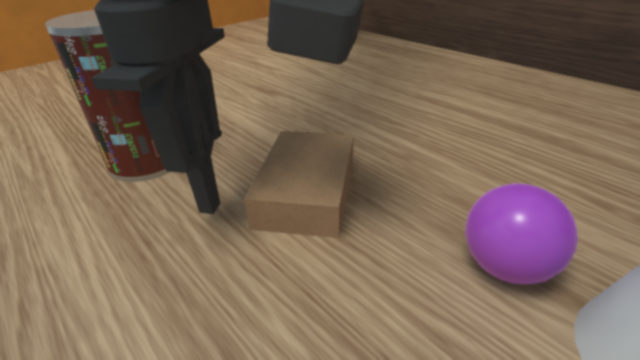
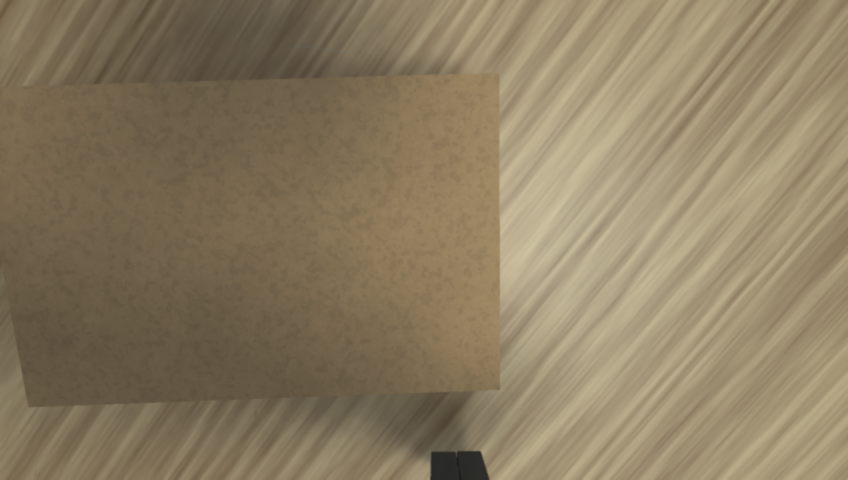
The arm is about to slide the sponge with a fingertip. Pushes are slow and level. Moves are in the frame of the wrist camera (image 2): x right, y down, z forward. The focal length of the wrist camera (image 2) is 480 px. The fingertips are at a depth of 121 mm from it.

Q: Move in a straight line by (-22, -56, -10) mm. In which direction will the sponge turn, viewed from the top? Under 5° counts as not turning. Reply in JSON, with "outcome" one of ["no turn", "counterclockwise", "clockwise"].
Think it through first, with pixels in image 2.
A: The push goes from (455, 470) to (365, 250).
In image 2, it goes mostly up.
The center of mass is at (272, 237). Projected to the push's height, it's at (277, 234).
The push's line passes right of the center of mass.
Pushing up, right of the center of mass, turns it counterclockwise.
Answer: {"outcome": "counterclockwise"}
